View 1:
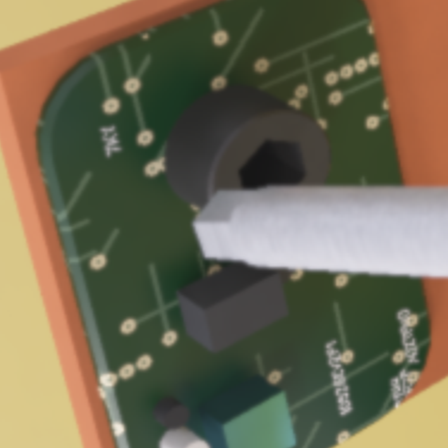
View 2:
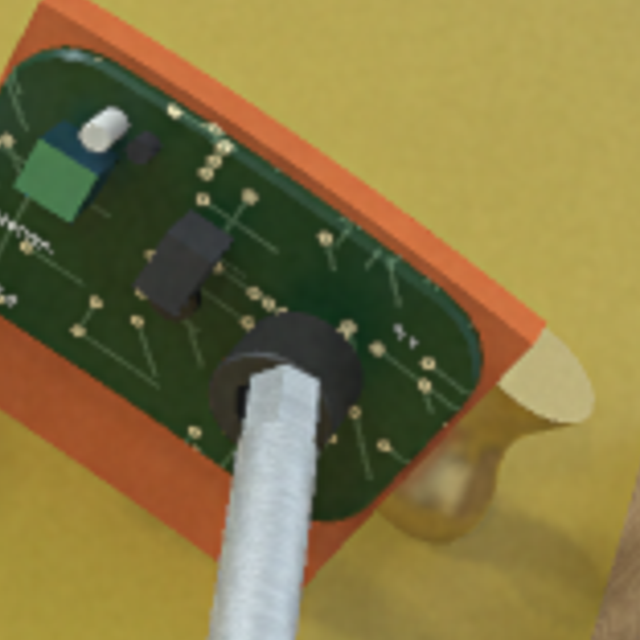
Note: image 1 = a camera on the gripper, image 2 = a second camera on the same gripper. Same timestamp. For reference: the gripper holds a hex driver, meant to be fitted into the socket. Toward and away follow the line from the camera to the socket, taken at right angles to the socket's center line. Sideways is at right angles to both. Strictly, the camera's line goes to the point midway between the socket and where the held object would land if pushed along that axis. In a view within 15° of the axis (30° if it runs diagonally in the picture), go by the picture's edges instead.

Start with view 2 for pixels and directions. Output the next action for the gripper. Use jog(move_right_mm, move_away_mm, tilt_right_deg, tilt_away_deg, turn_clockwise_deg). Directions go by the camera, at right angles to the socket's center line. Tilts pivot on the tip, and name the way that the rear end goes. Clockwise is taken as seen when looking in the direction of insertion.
jog(-0.1, 9.0, -19, -1, -2)
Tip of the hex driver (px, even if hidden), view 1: (228, 225)
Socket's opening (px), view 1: (272, 173)
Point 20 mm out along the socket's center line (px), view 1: (365, 226)
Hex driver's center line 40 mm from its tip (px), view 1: (400, 230)
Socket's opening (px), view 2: (268, 410)
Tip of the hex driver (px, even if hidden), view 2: (285, 389)
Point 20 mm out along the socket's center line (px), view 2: (199, 499)
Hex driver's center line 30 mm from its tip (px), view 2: (258, 588)
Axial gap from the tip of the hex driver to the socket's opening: 6.6 mm
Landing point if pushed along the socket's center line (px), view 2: (307, 362)
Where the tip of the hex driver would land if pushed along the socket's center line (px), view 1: (199, 207)

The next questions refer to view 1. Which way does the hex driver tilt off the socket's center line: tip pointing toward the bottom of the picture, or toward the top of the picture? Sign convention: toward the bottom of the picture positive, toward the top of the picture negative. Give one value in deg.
12
